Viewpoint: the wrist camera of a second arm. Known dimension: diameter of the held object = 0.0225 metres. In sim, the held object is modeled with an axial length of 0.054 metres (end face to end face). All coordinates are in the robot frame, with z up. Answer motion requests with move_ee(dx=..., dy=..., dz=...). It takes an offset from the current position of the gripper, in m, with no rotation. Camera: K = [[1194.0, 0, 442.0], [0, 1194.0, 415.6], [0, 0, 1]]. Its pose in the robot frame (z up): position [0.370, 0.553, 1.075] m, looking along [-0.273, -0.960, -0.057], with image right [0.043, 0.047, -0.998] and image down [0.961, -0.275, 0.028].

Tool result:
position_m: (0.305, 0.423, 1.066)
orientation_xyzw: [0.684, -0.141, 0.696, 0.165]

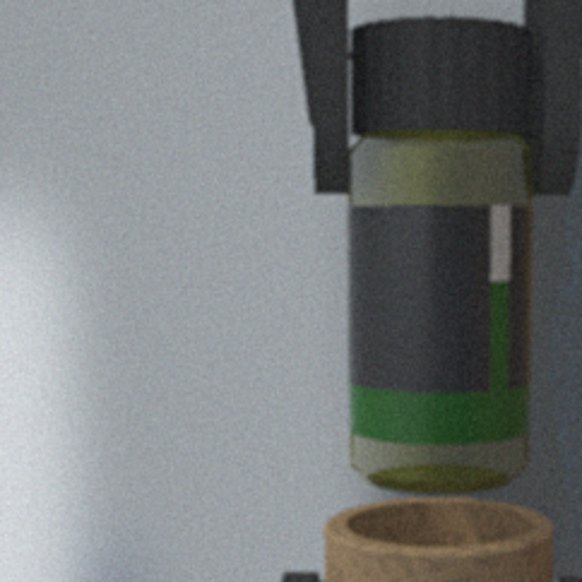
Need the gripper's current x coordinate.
0.305
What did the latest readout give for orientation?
[0.684, -0.141, 0.696, 0.165]
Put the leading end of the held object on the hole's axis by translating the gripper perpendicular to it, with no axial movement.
move_ee(dx=0.000, dy=0.000, dz=0.000)
